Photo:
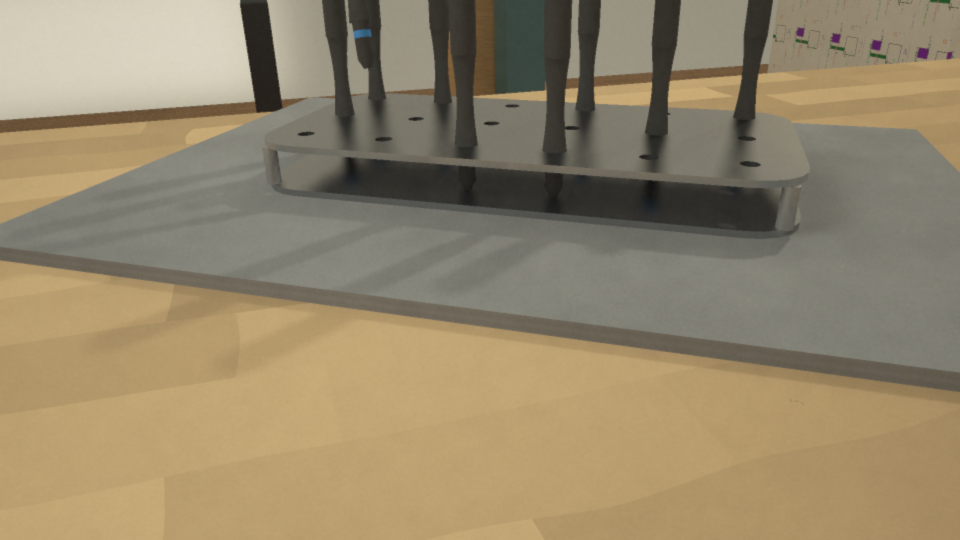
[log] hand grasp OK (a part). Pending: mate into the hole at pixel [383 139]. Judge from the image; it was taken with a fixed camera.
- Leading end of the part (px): (367, 68)
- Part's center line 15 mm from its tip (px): (360, 22)
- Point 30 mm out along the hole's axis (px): (376, 47)
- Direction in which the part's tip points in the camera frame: [0.13, 0.97, 0.21]
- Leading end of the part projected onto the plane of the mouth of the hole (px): (373, 131)
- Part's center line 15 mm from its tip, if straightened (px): (363, 21)
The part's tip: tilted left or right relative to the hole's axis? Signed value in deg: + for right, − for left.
4.4
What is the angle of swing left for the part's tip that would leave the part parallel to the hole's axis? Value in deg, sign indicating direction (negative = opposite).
4.4
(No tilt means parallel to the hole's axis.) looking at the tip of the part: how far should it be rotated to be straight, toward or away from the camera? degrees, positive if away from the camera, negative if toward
+13.9°
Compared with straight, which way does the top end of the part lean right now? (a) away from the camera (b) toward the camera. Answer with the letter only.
a
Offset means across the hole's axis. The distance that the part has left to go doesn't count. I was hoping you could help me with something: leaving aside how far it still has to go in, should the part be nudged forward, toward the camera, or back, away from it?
forward
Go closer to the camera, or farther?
Closer.
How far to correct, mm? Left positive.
-3.3 mm
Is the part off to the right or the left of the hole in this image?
The left
